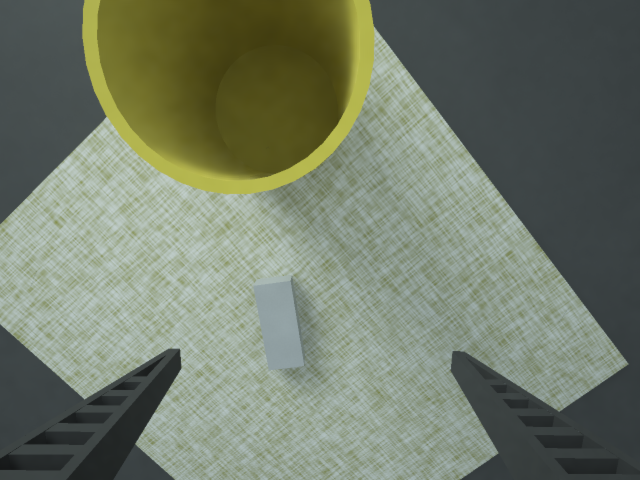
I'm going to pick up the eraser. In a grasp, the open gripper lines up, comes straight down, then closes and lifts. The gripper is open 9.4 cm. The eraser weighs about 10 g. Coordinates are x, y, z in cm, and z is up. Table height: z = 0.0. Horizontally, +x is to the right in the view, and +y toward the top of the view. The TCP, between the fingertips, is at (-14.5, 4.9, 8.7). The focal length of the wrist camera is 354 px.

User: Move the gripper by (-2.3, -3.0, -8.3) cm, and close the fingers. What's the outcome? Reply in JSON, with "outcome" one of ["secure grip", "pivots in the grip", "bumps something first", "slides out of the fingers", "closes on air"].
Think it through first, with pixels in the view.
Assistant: Open fingertips: (199, 330) and (358, 332)
Their height above the table: 0.4 cm
Way in: clear.
The fingers overlap it by 0.7 cm from their tips.
Width at the pads: 2.1 cm
Once gripped, the pads press on it about 5° from head-on.
Weight: about 10 g
Center of mass: (280, 322), 0.7 cm horizontally from the middle of where it's gripped
The pads can hold that.
Answer: {"outcome": "secure grip"}

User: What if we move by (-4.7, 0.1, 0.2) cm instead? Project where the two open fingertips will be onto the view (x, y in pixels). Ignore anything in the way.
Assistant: (38, 358) and (315, 361)

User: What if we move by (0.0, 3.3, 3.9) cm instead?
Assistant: (102, 313) and (526, 317)

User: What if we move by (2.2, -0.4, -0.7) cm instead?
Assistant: (249, 357) and (502, 359)
